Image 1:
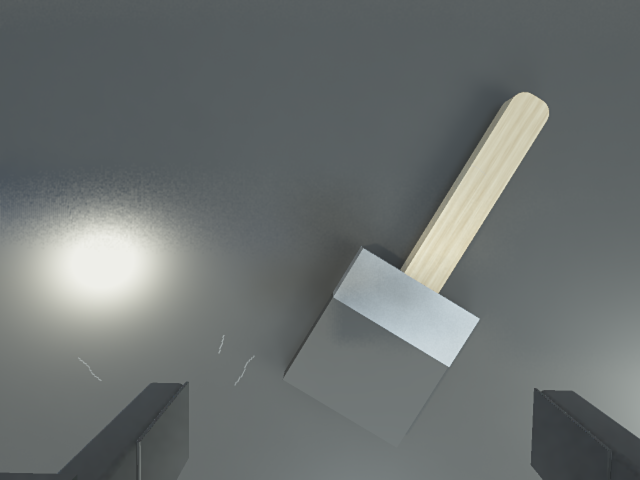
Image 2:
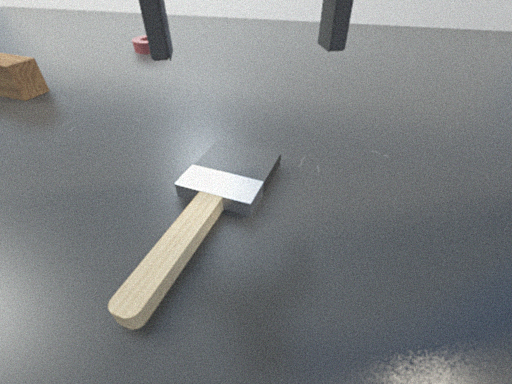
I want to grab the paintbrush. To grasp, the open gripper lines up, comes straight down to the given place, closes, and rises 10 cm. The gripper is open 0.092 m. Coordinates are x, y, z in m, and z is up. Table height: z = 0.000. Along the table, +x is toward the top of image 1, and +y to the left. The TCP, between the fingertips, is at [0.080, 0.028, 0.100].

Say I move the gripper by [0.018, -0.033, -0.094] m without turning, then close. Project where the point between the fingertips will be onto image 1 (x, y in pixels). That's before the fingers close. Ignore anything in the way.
[415, 296]

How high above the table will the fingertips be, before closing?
0.006 m

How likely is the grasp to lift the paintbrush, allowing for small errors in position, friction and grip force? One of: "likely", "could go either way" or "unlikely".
likely

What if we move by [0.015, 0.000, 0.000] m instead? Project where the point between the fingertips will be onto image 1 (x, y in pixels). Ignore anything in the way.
[360, 368]

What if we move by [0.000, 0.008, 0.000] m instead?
[331, 423]
